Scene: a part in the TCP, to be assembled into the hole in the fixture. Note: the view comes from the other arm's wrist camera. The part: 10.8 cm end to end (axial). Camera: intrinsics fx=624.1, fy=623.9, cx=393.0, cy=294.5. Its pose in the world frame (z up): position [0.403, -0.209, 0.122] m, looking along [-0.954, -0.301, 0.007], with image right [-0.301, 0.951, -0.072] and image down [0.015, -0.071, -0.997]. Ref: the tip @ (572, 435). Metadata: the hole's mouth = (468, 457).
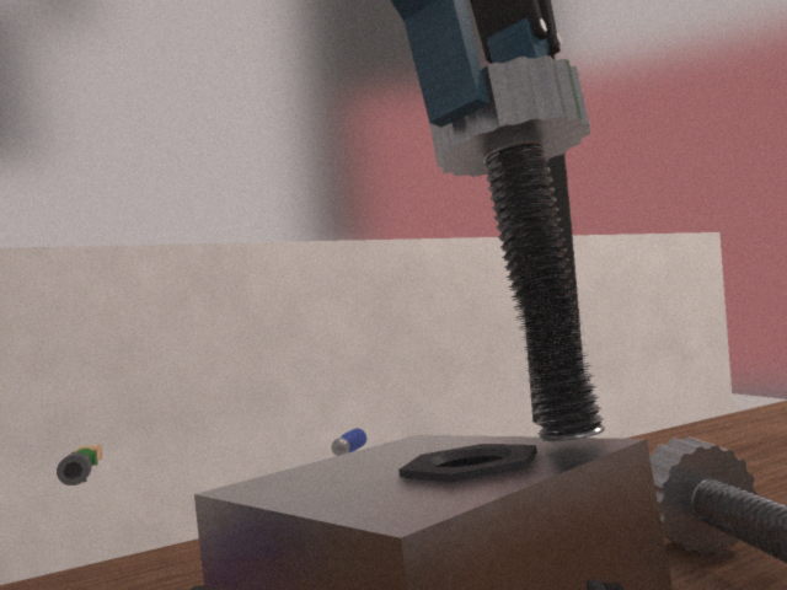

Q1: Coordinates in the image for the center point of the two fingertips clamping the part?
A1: (503, 132)
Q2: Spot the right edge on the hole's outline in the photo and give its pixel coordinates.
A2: (505, 452)
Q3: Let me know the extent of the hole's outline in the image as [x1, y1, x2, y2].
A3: [433, 449, 505, 465]
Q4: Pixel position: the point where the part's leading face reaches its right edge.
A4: (603, 430)
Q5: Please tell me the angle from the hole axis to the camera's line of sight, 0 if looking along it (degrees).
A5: 80
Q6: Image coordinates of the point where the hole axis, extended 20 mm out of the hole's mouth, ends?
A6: (458, 386)
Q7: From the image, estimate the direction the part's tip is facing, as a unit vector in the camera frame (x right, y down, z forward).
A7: [0.18, 0.98, -0.12]
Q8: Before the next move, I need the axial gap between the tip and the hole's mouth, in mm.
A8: 0.6
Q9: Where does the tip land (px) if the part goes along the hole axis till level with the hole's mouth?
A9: (572, 437)
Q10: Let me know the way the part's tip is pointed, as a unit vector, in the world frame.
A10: [0.07, 0.13, -0.99]
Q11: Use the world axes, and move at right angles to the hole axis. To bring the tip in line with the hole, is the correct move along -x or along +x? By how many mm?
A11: 17.4 mm +x
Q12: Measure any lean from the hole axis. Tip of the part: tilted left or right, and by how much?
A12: Right by 2°
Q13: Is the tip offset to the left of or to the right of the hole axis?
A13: right
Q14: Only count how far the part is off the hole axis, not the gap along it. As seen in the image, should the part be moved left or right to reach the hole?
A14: Left
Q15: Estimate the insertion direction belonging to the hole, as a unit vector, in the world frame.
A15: [0.06, 0.09, -0.99]
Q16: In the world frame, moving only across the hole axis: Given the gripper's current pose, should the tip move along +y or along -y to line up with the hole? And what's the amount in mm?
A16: 28.1 mm -y
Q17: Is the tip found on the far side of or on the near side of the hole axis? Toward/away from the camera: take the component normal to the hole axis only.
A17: far side
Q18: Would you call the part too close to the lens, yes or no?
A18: No
